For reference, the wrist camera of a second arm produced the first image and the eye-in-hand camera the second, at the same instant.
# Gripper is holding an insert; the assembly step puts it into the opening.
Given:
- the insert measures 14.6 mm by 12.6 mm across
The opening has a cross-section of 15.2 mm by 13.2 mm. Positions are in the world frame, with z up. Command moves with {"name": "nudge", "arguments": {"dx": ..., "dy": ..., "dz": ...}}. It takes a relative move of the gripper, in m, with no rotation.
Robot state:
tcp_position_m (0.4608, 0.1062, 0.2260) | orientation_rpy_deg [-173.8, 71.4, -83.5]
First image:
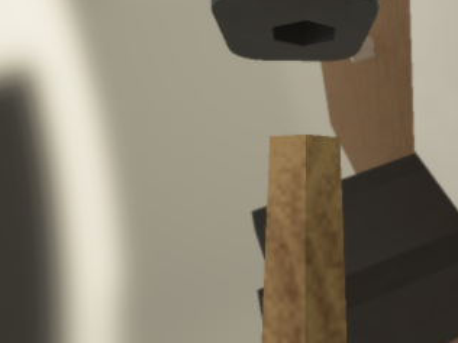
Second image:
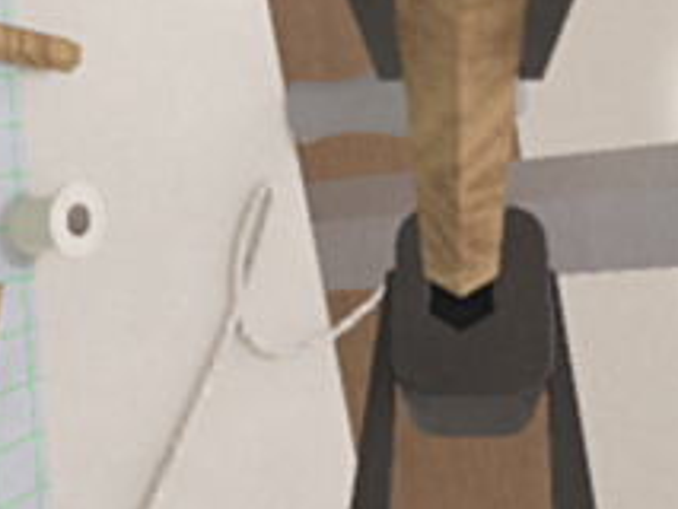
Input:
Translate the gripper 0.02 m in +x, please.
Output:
{"name": "nudge", "arguments": {"dx": 0.0200, "dy": 0.0000, "dz": 0.0000}}
